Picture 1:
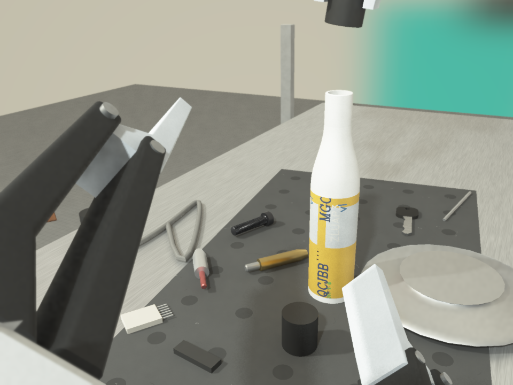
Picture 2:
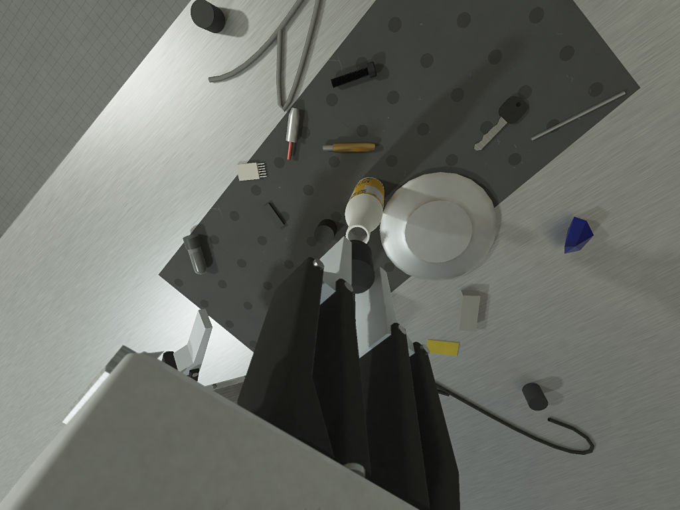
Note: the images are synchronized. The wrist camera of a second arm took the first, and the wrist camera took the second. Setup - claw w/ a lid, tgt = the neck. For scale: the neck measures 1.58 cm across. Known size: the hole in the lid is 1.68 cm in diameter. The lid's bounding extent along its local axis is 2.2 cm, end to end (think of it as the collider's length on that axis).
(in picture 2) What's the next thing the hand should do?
Swing the lid's tail end 7.3 degrees to the left and 4.9 degrees toward the viewer, pivoting on its leading end. Move the lid 1.0 mm to the left and 1.5 mm away from the viewer. Then slide it straight on.
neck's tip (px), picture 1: (339, 92)
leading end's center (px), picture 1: (343, 24)
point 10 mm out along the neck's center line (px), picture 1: (340, 74)
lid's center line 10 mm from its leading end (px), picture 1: (346, 4)
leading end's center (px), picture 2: (354, 255)
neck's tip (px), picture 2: (357, 236)
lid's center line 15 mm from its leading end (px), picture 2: (354, 269)
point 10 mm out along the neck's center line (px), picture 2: (356, 241)
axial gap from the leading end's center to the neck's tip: 36.8 mm
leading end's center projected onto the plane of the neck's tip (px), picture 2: (359, 234)
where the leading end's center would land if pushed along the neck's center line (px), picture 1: (340, 92)

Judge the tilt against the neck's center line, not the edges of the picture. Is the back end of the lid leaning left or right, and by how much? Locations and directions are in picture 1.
Right, 8.5°
